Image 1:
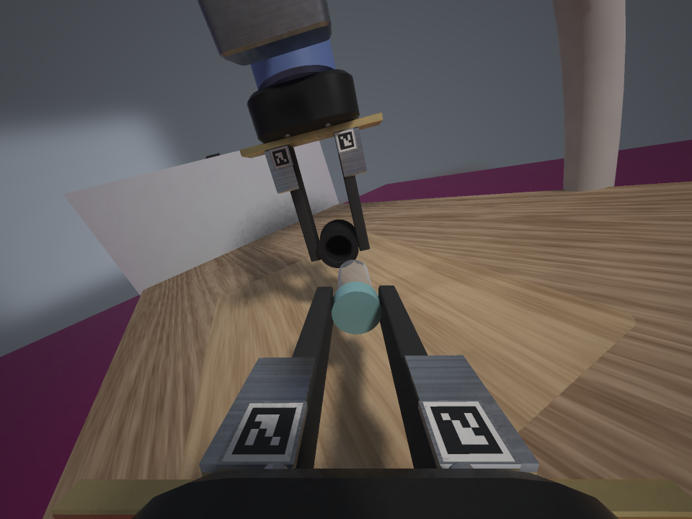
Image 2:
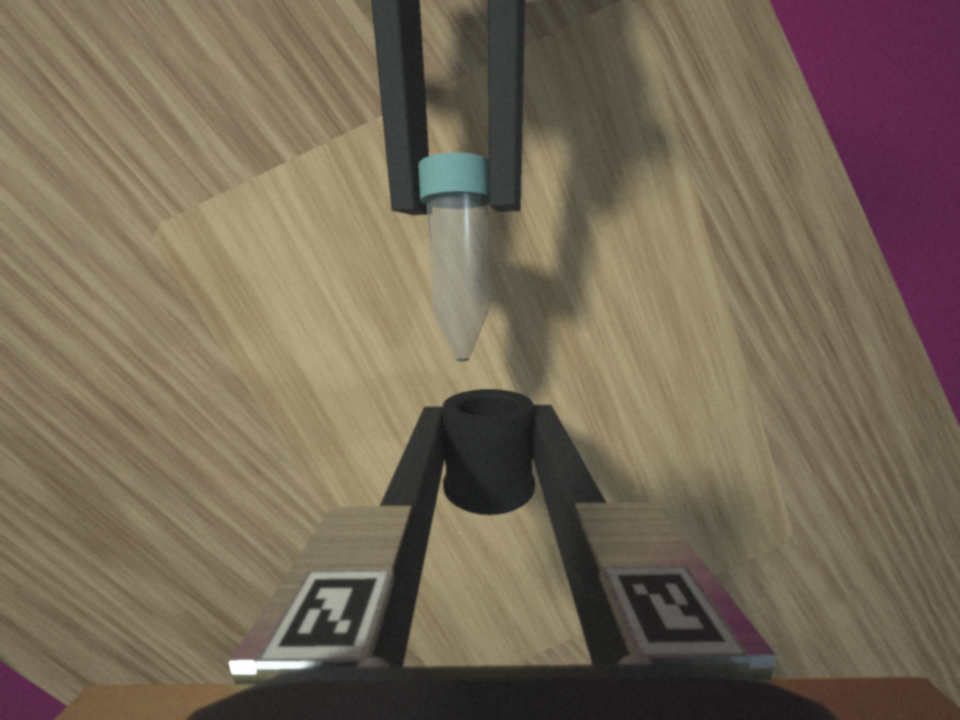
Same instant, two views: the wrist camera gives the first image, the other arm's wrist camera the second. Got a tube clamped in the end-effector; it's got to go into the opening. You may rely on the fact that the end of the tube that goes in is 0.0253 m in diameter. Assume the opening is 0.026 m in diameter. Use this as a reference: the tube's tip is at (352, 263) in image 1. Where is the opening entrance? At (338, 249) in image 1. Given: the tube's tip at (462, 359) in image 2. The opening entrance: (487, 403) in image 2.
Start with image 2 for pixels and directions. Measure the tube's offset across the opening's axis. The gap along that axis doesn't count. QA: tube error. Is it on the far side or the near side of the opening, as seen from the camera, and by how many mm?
Far side, 11.4 mm
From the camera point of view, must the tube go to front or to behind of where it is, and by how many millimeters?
To front, 11.4 mm
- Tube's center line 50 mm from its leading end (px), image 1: (354, 289)
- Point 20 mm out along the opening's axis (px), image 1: (337, 256)
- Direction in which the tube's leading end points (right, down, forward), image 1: [0.00, -0.35, 0.94]
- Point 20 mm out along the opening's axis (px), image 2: (487, 359)
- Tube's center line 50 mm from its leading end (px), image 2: (458, 246)
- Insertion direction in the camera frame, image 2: [0.02, 0.97, 0.23]
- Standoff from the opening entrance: 17.5 mm
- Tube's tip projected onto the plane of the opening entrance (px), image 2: (463, 395)
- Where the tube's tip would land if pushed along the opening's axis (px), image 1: (352, 257)
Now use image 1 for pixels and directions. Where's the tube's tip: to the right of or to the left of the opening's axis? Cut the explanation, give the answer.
Right
